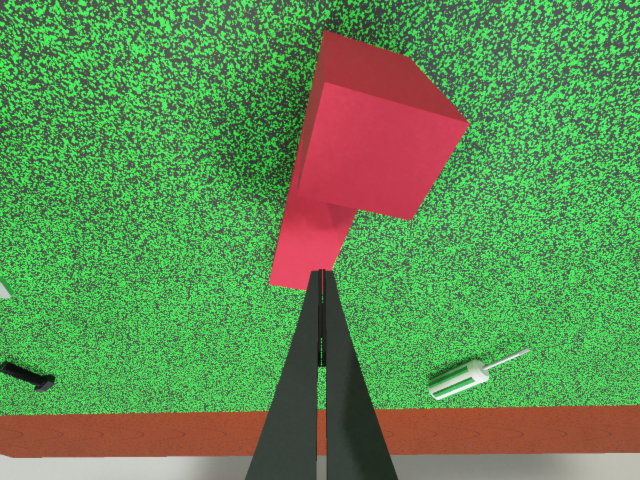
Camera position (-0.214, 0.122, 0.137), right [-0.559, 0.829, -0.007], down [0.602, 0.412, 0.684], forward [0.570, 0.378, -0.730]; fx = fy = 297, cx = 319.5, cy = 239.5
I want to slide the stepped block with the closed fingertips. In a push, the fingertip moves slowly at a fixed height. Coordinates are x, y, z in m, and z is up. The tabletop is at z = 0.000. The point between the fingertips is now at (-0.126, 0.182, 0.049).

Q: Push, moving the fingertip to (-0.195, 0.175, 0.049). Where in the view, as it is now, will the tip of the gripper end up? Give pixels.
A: (425, 156)

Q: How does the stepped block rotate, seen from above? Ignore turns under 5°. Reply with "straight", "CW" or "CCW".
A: CCW
